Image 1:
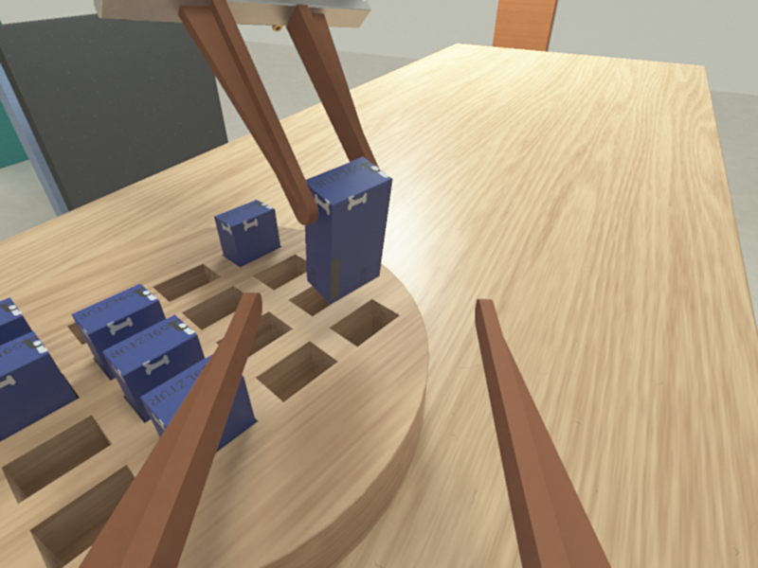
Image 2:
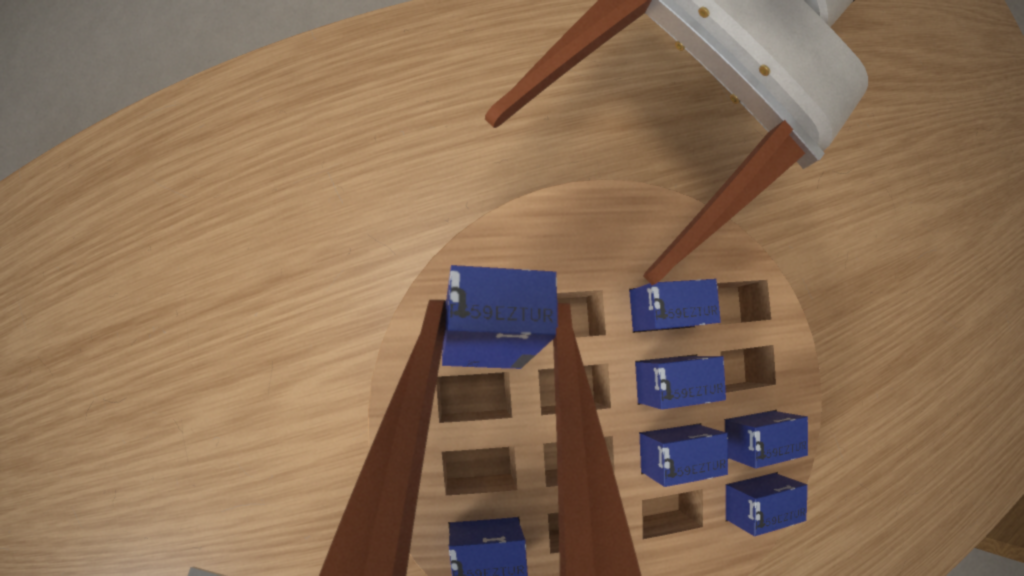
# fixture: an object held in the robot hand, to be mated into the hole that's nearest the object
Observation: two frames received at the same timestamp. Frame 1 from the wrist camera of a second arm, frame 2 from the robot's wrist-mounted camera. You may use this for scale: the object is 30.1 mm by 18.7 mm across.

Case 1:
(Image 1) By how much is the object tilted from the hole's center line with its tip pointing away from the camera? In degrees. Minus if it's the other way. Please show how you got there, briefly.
If it were straight, the object would be seen about 54° from end-on
It's seen about 42° from end-on
Its top leans 54 - 42 = 12° nearer to the camera, so its tip points further from the camera
Answer: 12
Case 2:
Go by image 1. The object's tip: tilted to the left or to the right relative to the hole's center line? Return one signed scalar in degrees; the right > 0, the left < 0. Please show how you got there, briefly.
Tip at (343, 278)
50 mm back along its center line: (347, 195)
If it were straight, that would be at (338, 182)
The difference has a component of 9.3 px to the right
At about 2.44 px/mm, that's 9.3 / 2.44 = 3.8 mm
Its top leans asin(3.8 / 50) = 4° that way, so its tip points to the left
Answer: -4
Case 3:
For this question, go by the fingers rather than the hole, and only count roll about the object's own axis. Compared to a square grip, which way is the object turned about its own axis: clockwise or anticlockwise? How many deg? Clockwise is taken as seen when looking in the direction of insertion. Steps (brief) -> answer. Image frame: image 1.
Across its tip, its midline runs from (318, 292) to (367, 265)
Square in the fingers, that would run from (318, 292) to (367, 266)
So it's rolled about 1° anticlockwise
Answer: Anticlockwise, 1°
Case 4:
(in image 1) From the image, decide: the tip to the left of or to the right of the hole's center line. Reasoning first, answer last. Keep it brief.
Tip at (343, 278), hole at (365, 321)
Gap along the axis ≈ 24.3 mm
Pushed straight in, it lands at (345, 316)
Its miss has a component of 19.1 px to the left
Scale that way ≈ 1.95 px/mm
Offset = 19.1 / 1.95 = 9.8 mm
Answer: Left
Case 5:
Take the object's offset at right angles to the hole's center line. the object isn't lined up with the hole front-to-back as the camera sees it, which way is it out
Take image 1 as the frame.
back, away from the camera
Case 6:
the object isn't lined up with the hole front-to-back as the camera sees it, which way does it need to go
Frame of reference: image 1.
forward, toward the camera
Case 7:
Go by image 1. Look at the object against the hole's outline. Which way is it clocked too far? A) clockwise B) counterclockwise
A
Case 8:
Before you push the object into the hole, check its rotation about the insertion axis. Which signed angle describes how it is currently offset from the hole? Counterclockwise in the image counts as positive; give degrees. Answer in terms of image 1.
-6°
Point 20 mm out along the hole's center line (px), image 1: (364, 290)
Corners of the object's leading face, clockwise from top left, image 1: (306, 281), (355, 255), (379, 276), (330, 305)
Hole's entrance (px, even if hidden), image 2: (468, 321)
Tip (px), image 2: (482, 343)
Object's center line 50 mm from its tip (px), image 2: (500, 307)
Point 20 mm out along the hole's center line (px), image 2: (469, 319)
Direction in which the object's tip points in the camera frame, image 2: [-0.16, 0.31, 0.94]
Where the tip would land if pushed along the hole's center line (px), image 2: (479, 344)
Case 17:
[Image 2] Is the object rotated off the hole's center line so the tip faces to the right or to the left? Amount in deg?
Left, 4°
